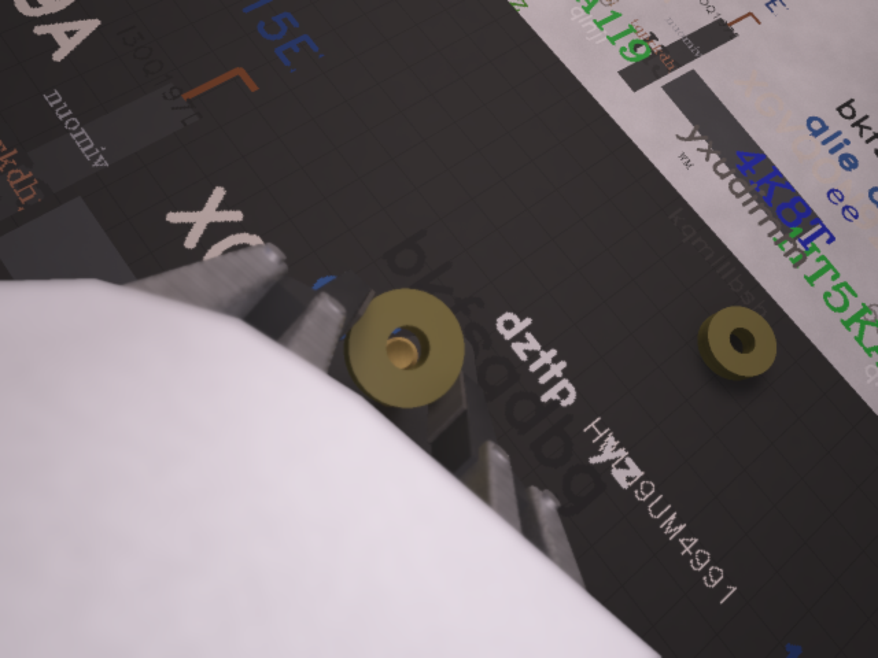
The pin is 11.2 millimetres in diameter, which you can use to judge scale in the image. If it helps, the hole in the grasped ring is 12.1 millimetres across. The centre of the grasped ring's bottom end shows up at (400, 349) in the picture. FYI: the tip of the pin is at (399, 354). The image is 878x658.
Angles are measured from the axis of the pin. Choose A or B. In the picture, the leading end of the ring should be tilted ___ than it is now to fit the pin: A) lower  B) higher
A

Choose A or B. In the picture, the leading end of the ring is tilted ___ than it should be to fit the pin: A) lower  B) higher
B

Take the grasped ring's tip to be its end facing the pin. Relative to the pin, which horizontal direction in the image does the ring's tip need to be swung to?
Right

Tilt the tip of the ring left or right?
Right
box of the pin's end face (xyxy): [384, 340, 413, 368]
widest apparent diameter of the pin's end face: 29 px
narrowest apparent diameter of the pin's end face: 28 px
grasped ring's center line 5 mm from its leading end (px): (404, 348)
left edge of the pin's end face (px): (384, 353)
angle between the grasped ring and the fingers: 26°
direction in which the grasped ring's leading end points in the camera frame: [-0.30, 0.09, 0.95]
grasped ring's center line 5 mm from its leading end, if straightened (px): (401, 345)
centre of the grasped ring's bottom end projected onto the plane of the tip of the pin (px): (398, 354)
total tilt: 15°
